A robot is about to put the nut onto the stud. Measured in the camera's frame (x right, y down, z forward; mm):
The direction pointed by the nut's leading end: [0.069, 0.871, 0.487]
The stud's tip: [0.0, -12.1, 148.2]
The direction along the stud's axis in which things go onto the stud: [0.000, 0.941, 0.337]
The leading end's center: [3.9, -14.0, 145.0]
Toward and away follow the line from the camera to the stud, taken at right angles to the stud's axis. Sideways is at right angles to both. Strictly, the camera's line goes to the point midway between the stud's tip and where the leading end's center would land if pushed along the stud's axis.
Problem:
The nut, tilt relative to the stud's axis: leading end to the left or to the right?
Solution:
Right
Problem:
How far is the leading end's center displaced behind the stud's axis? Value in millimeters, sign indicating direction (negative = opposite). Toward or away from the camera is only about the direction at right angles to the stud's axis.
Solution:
-2.3
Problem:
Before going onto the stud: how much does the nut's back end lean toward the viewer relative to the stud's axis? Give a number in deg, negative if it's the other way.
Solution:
10
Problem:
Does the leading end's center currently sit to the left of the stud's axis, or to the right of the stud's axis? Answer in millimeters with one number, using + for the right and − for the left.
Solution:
4.0
